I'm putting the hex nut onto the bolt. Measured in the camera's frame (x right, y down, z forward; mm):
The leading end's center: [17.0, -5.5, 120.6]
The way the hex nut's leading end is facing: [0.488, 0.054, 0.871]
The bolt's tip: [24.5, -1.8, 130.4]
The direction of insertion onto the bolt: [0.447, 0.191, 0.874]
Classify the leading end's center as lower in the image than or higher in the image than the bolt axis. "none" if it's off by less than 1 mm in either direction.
higher

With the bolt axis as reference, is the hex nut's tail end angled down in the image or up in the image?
down

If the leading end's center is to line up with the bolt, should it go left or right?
right

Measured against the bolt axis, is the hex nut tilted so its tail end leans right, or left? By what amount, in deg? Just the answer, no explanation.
3° left
